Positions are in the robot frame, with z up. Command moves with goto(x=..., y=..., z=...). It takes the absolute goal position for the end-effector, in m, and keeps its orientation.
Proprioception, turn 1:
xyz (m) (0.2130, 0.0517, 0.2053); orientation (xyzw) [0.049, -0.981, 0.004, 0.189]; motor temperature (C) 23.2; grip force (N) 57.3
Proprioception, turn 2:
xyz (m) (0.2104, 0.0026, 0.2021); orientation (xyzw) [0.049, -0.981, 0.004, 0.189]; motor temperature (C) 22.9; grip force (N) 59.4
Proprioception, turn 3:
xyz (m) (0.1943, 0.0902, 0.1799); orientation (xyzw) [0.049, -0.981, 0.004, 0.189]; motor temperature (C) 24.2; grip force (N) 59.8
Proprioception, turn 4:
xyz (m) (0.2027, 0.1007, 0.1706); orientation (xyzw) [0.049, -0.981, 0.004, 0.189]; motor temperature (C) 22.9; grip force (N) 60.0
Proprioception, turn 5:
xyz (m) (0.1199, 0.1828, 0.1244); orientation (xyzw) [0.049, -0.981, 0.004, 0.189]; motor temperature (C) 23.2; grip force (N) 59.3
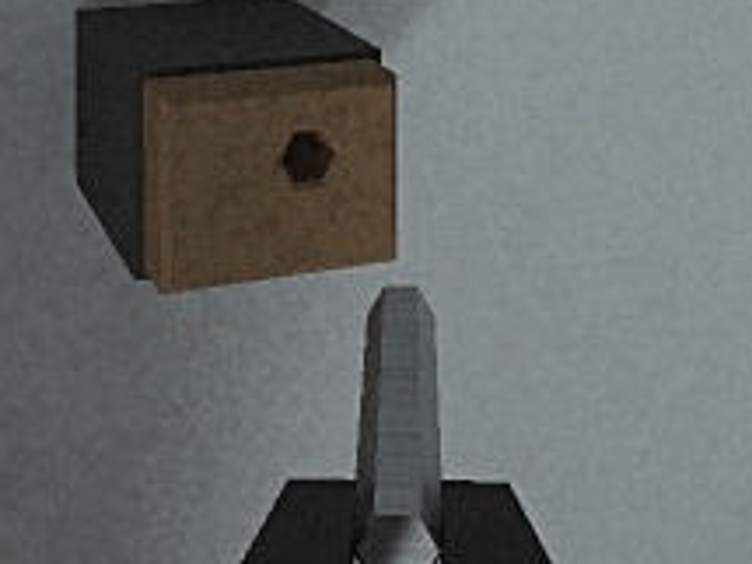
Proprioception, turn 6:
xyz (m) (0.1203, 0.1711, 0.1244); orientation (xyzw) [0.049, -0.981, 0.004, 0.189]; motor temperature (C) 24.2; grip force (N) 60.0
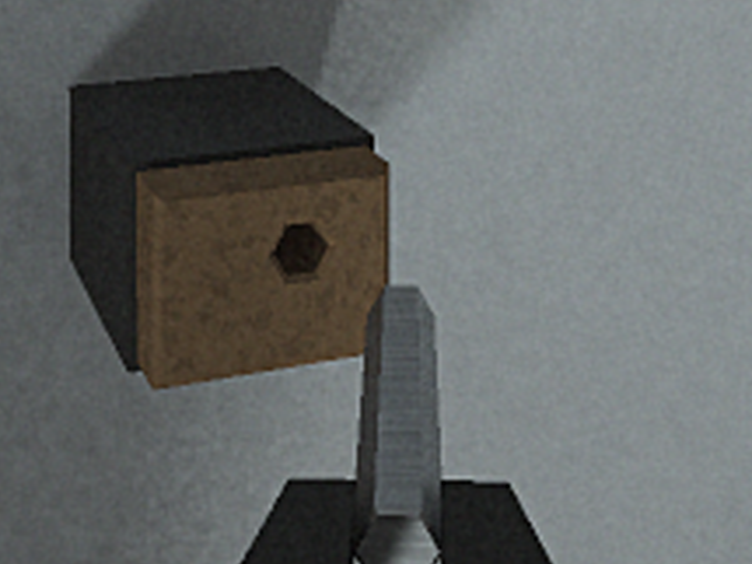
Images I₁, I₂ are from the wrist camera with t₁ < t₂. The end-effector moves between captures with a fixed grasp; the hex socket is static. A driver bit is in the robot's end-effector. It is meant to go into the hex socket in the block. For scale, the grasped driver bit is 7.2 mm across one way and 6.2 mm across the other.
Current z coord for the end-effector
0.1244 m

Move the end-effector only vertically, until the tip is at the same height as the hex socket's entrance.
goto(x=0.1203, y=0.1711, z=0.0903)
